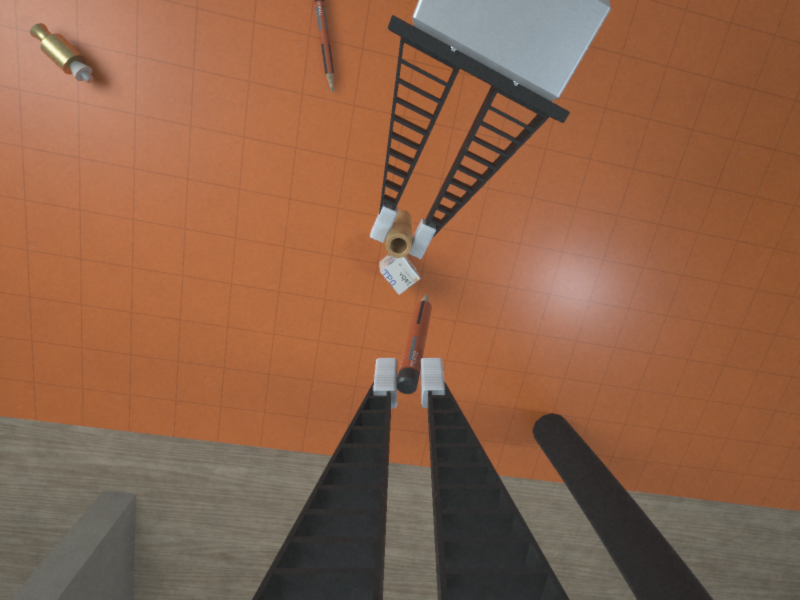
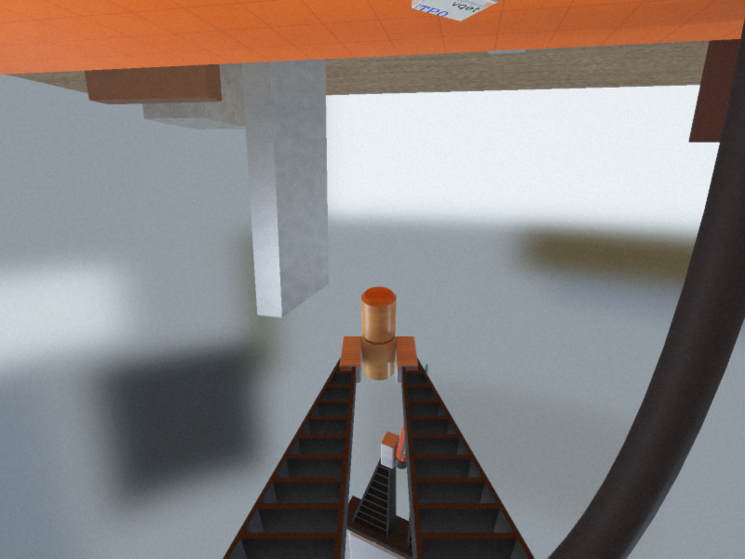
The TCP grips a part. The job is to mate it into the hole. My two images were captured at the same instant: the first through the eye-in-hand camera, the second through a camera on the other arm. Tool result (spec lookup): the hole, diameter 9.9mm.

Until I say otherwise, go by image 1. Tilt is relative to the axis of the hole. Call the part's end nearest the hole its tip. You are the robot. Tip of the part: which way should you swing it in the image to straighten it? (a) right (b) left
b

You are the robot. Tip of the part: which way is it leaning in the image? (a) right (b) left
a

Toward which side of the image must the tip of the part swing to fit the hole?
Left

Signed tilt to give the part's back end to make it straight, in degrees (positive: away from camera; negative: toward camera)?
+3°

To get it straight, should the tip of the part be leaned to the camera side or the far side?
Lean it 3° to the camera side.

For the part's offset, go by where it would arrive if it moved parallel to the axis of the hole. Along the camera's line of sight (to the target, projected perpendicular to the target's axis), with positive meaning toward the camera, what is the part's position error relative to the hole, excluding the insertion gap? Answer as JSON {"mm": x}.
{"mm": -26}

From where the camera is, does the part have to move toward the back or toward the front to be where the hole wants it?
front

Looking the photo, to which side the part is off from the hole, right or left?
Right

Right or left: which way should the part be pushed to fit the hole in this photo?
It should be pushed to the left.

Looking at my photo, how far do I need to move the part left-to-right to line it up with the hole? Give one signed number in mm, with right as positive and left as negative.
-17 mm
